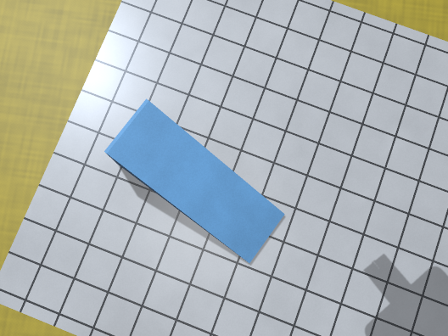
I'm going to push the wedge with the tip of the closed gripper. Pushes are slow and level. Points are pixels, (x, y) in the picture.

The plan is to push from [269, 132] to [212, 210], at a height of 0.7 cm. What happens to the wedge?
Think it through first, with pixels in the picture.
In the picture, it goes mostly down.
The center of mass is at [180, 171].
The push's line passes right of the center of mass.
Pushing down, right of the center of mass, turns it clockwise.
Answer: It slides, and turns clockwise by about 35° (seen from above).
